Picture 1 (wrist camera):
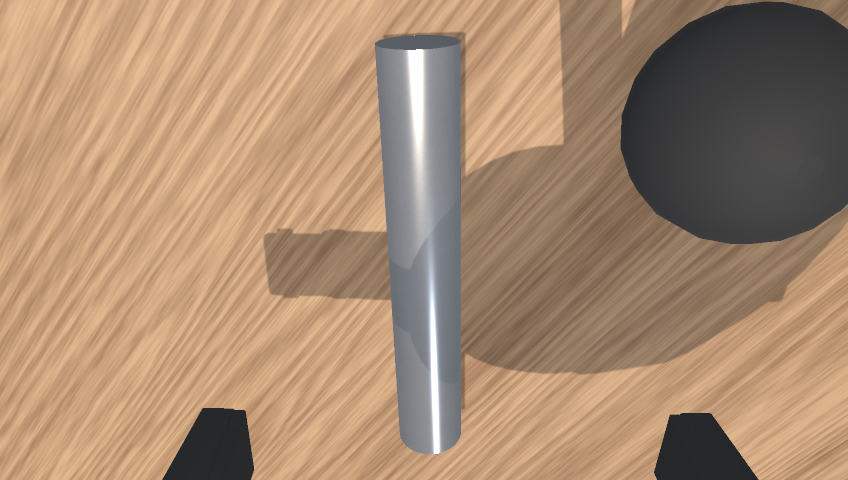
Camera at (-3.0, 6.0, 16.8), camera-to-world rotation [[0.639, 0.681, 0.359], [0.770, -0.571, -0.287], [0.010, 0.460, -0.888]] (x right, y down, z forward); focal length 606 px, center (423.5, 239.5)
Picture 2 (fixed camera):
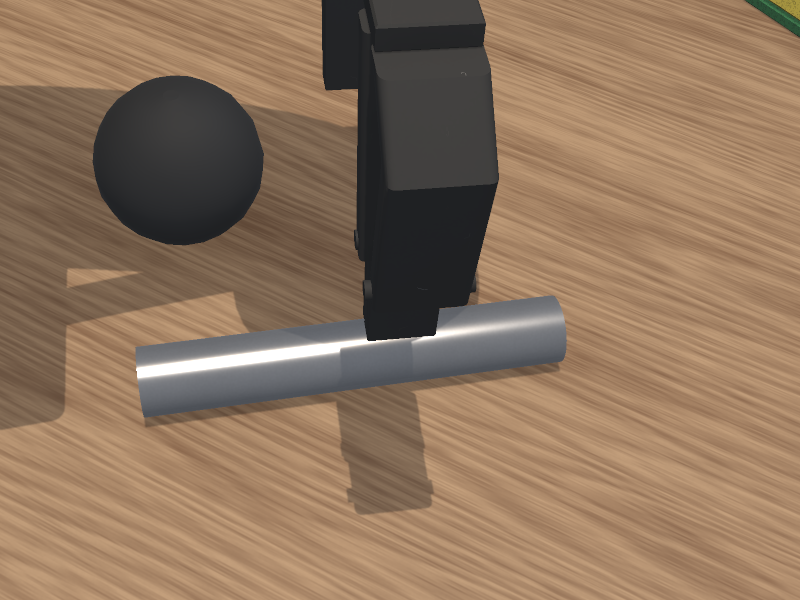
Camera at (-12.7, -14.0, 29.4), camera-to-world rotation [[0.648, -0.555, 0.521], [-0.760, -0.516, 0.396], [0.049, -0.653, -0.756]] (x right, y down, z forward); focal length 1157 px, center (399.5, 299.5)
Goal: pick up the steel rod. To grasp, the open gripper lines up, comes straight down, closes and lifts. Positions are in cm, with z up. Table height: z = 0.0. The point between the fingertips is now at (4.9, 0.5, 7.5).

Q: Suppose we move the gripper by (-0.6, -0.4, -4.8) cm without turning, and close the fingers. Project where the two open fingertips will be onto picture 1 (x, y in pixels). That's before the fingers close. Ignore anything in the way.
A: (265, 303) and (574, 307)

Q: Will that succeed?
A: No

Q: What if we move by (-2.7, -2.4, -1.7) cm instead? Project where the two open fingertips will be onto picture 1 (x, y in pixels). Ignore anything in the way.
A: (108, 366) and (485, 370)

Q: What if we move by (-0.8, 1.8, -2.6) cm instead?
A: (304, 296) and (671, 301)

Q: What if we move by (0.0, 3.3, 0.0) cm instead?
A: (366, 358) and (807, 364)

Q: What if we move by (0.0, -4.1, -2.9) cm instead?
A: (173, 430) and (490, 433)

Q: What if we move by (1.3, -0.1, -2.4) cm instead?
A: (309, 397) and (649, 401)
